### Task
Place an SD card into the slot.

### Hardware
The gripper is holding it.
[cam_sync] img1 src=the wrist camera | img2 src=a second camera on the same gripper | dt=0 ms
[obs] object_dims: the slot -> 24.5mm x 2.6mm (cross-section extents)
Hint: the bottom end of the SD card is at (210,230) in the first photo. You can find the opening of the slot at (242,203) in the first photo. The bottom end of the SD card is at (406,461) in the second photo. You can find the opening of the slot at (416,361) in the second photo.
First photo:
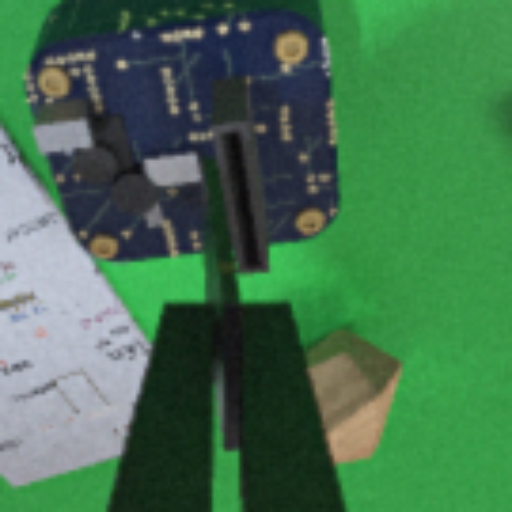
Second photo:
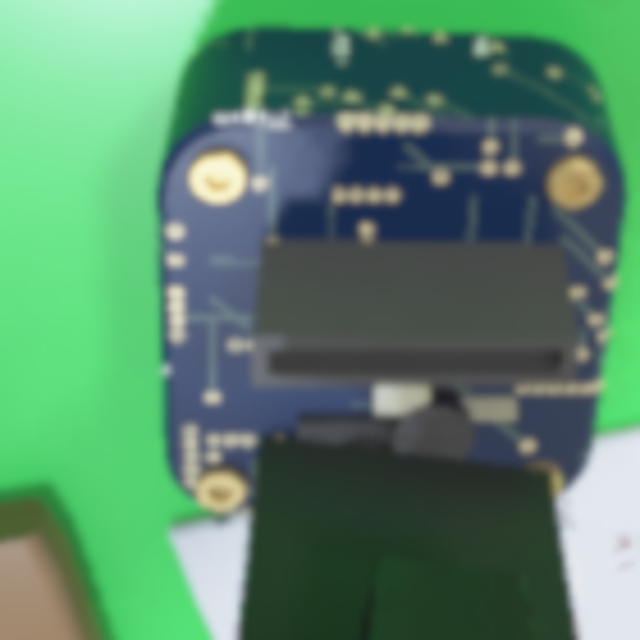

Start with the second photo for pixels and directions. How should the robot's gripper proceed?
Swing the SD card's rear end 6 deg further from the camera, pivoting on its leading end. Turn it 9 deg anticlockwise, as seen from its rear end. Move the SD card 0.0012 m to the right and 0.0046 m nearer to the camera. Then slide it straight in.
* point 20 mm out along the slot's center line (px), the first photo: (244,288)
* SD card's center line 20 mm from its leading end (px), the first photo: (222,318)
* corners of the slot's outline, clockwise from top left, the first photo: (221,132), (239,130), (261,266), (245,268)
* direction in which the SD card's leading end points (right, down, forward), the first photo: [-0.09, -0.66, 0.74]
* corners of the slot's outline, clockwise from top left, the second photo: (267,349), (563,350), (560,374), (267,373)
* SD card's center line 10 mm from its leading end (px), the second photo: (408,543)
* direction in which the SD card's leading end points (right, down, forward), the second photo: [-0.13, -0.39, 0.91]
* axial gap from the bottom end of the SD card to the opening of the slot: 0.0069 m
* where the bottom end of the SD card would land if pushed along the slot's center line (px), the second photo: (404,405)
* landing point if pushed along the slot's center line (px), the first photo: (210,203)
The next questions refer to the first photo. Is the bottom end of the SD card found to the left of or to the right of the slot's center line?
left
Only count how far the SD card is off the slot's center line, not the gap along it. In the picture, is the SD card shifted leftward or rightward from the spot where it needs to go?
It's shifted leftward.
